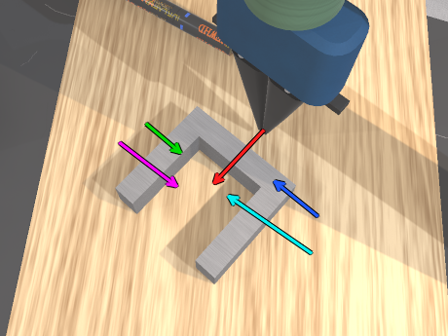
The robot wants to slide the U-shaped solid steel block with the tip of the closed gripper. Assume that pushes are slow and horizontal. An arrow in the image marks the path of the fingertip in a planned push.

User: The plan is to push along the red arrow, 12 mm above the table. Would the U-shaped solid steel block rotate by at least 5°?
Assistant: No.
